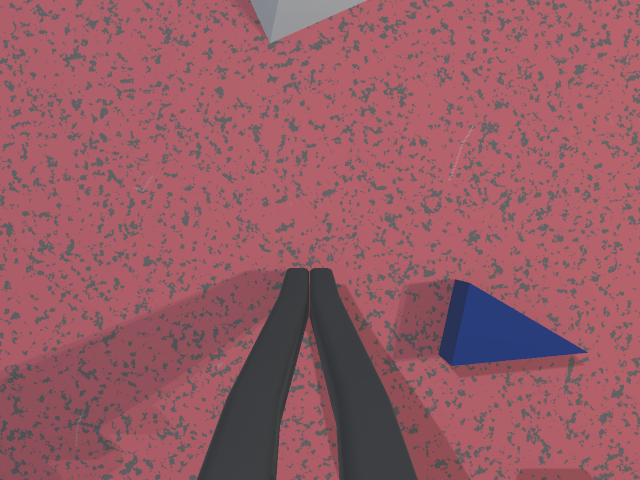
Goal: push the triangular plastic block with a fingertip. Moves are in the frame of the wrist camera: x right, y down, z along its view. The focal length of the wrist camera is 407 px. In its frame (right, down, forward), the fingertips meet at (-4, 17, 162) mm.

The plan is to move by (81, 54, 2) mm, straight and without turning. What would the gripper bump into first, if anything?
The triangular plastic block

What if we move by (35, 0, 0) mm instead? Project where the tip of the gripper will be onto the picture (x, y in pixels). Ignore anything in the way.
(397, 281)

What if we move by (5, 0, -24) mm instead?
(321, 289)

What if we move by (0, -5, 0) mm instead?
(309, 270)

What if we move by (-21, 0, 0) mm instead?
(256, 281)
